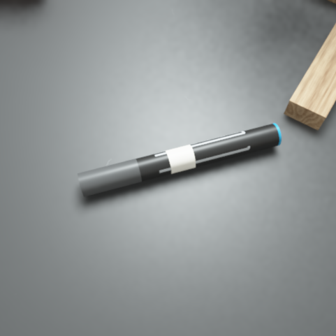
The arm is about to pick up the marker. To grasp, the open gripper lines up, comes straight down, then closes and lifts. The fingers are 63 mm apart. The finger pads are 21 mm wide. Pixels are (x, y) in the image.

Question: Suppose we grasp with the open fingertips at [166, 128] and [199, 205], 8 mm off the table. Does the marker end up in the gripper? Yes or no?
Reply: Yes
